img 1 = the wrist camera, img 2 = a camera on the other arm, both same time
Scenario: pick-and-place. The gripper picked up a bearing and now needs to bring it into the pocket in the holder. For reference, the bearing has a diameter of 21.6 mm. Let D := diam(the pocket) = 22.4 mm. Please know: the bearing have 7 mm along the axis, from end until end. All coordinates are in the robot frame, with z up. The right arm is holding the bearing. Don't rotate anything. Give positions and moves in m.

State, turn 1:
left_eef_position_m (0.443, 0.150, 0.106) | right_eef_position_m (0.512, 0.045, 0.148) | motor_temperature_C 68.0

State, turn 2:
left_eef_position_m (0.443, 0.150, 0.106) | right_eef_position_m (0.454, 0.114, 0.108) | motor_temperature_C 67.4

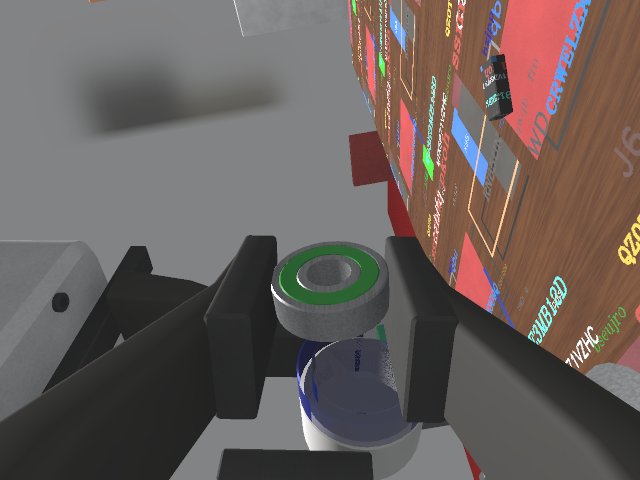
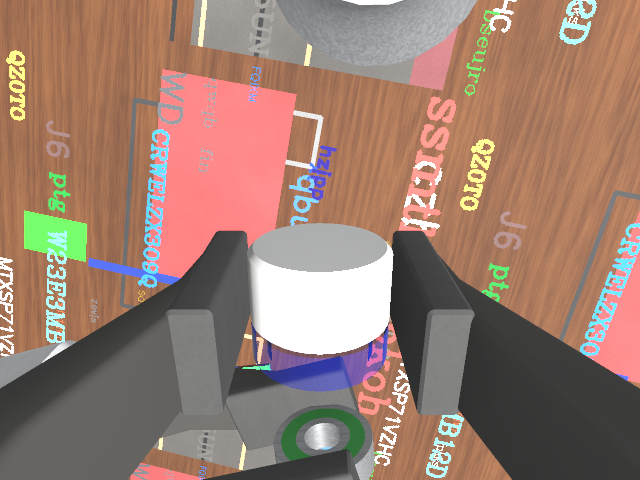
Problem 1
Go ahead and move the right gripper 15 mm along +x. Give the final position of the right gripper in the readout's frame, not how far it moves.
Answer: (0.469, 0.114, 0.108)
